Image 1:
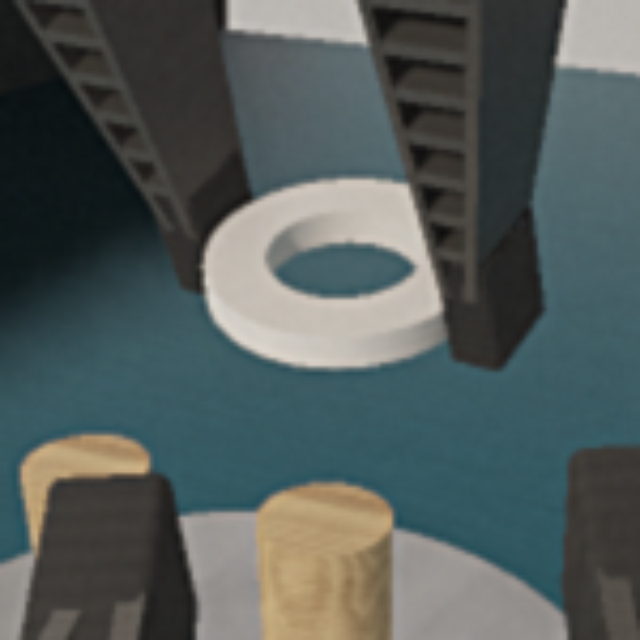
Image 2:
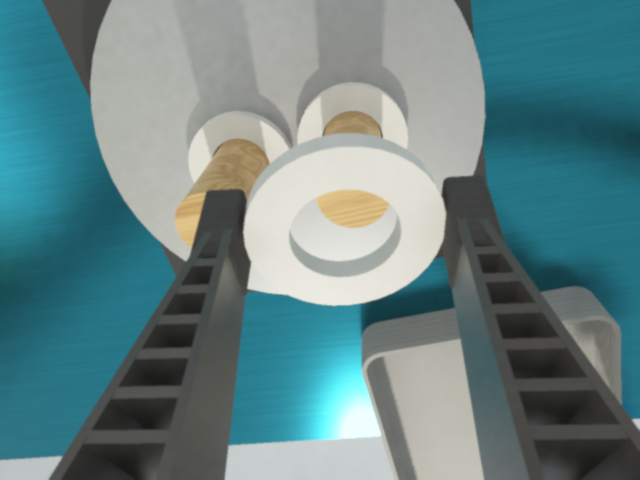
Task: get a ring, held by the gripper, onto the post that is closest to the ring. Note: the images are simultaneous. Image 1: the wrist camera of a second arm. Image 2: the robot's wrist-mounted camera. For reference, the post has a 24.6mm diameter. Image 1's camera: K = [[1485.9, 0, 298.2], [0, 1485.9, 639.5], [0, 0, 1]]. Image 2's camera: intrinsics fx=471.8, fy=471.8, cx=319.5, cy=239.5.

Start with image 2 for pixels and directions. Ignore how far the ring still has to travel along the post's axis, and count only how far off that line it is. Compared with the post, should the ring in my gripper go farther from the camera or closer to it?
It should go farther from the camera.
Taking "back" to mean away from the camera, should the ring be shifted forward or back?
back
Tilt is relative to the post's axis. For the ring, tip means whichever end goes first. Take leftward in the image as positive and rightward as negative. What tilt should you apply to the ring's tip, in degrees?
-5.5°
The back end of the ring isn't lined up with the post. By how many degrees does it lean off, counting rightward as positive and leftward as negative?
+5.5°
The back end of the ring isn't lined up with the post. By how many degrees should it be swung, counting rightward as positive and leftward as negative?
-5.5°
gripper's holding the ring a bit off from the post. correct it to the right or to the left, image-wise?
to the right
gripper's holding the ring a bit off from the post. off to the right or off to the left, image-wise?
to the left
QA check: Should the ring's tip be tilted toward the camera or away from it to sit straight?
The tip should be tilted 9.7° away from the camera.
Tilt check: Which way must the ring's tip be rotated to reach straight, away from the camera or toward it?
The tip must be rotated 9.7° away from the camera.
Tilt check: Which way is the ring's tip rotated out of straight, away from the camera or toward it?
The tip is rotated 9.7° toward the camera.
